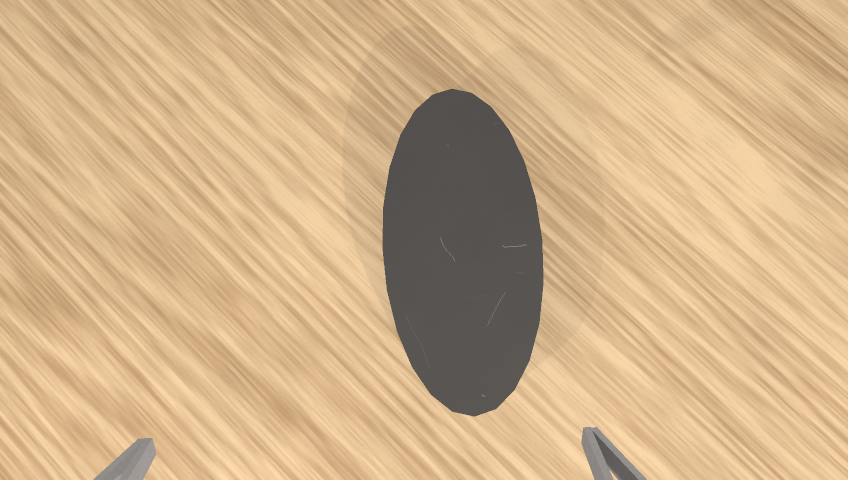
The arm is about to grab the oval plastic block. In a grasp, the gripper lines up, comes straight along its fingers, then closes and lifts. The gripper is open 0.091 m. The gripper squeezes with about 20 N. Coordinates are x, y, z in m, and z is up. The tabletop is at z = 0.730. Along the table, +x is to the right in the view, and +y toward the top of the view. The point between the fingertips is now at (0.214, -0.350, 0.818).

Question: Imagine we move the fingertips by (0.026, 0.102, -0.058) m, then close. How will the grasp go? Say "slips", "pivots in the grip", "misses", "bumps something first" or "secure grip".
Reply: misses

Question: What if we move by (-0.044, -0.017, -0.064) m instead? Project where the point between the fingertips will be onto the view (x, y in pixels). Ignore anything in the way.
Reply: (244, 467)

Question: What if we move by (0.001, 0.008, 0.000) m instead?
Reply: (374, 400)
